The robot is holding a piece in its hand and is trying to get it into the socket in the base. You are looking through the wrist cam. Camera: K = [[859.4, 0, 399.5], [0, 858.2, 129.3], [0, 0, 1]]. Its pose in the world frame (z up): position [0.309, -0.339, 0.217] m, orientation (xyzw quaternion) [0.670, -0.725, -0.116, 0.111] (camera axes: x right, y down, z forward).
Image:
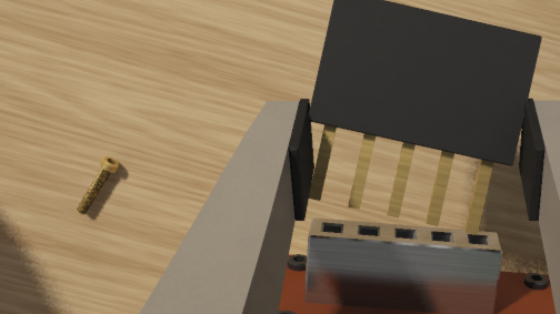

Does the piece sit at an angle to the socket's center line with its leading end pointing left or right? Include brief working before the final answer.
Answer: Leading end at (392, 215)
30 mm back along its center line: (425, 69)
If it were straight, that would be at (406, 71)
The difference has a component of 18.7 px right
At about 5.16 px/mm, that's 18.7 / 5.16 = 3.6 mm
Its back end leans asin(3.6 / 30) = 7° that way, so its leading end points left
Answer: left
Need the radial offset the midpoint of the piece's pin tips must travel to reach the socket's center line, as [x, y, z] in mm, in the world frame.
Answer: [-0.6, -3.6, -12.3]
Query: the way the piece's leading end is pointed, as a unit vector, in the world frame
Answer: [-0.91, 0.29, 0.28]
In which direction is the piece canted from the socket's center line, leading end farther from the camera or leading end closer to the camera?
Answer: closer
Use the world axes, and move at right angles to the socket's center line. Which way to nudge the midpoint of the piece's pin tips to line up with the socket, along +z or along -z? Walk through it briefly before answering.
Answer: Move right ≈ 3.0 mm, along [-0.17, -0.98, 0.05]
Move farther from the camera ≈ 12.4 mm, along [-0.01, -0.05, -1.00]
z: 3.0 × 0.05 + 12.4 × -1.0 = -12.2 mm
Answer: -z
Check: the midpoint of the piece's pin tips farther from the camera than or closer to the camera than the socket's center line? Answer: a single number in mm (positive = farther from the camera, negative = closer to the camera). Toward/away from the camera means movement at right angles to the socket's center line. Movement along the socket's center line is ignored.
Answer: -12.4
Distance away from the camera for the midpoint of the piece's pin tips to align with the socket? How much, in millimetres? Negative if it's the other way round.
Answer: 12.4
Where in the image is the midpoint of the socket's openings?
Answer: (405, 233)
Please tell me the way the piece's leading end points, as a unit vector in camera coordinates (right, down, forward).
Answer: [-0.22, 0.98, 0.03]
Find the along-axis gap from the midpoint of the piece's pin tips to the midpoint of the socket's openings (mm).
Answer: 9.5
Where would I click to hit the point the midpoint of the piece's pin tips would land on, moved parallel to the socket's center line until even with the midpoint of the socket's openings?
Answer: (388, 258)
